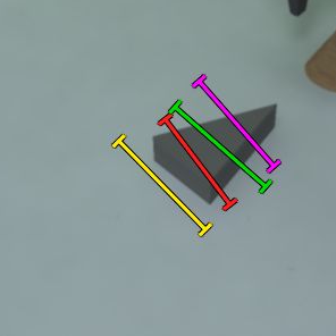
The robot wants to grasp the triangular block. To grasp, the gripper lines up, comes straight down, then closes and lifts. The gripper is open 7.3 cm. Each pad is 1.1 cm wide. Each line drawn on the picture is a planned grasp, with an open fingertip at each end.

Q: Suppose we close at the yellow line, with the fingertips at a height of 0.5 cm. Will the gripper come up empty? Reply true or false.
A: true
